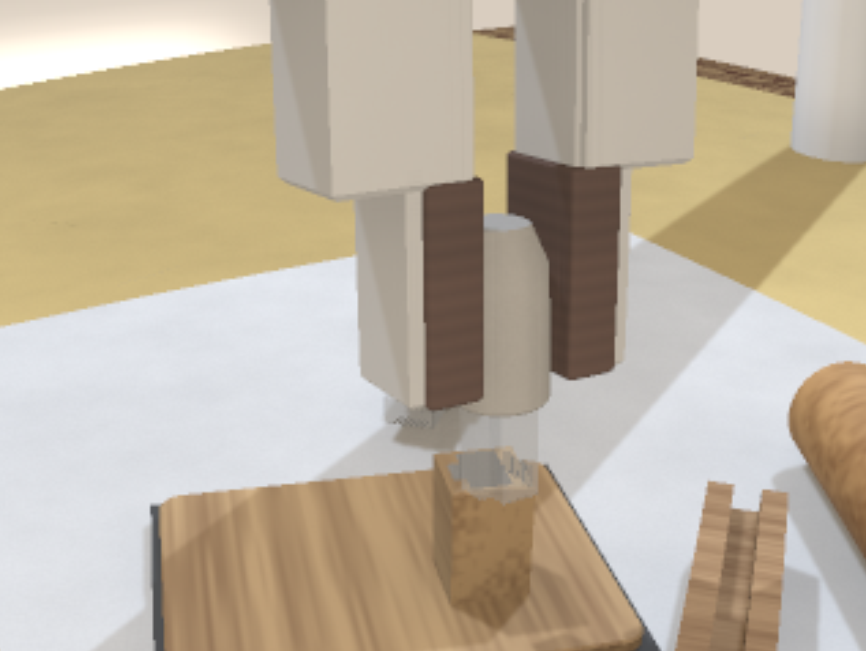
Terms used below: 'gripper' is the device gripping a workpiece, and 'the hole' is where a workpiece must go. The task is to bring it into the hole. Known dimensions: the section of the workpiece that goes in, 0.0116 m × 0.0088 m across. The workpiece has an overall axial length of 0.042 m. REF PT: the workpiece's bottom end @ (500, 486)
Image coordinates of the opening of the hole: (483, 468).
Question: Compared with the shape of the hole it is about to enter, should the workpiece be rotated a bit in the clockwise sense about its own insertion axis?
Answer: Yes
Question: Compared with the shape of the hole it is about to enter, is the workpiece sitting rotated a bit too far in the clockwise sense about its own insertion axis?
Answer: No
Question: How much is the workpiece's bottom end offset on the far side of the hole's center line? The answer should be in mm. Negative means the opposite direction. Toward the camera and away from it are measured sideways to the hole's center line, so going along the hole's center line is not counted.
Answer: -12.4
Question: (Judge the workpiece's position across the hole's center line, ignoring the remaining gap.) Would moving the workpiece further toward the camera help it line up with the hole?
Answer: No
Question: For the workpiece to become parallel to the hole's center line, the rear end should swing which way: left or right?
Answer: right
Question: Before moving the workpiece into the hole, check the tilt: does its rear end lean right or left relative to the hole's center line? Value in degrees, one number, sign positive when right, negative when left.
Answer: -3
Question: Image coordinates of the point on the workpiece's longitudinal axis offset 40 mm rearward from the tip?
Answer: (495, 237)
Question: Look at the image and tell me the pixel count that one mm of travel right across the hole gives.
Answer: 5.9
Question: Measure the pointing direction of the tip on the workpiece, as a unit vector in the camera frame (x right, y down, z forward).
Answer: [0.04, 0.90, 0.43]
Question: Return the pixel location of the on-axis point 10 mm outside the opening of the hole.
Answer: (484, 415)
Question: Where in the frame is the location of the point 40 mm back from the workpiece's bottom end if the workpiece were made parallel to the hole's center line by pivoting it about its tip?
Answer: (508, 242)
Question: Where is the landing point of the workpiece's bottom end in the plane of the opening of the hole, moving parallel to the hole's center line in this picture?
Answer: (499, 507)
